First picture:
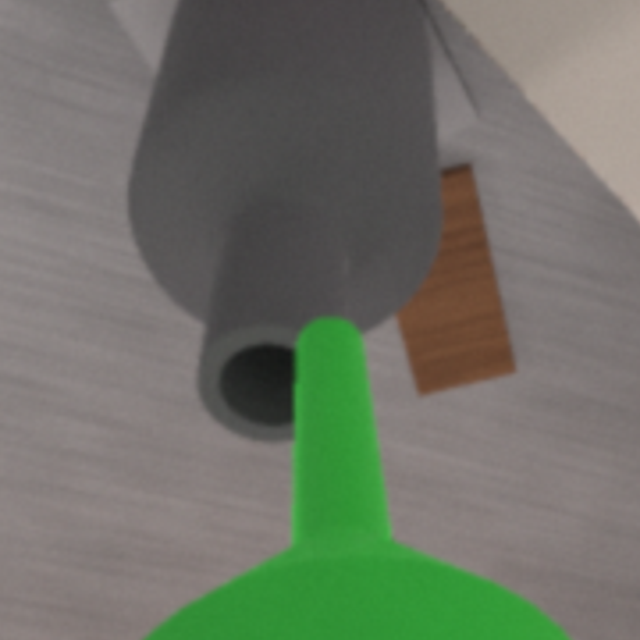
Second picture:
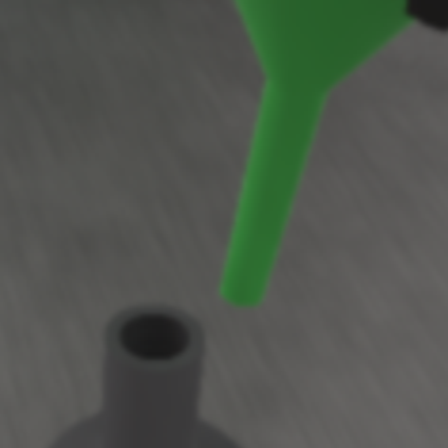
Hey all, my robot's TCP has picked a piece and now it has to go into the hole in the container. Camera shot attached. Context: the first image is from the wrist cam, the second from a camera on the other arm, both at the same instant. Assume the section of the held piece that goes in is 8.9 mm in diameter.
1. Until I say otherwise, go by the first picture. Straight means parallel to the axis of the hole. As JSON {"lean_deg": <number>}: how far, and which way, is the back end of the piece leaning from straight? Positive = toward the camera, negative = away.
{"lean_deg": 7}
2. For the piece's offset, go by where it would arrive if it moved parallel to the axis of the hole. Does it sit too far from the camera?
No.
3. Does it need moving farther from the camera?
Yes.
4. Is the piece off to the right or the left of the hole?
It's off to the right.
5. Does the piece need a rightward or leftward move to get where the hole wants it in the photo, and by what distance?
Leftward, 6.3 mm
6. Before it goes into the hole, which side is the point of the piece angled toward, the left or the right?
It's angled toward the left.
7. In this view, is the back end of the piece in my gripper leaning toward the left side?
No
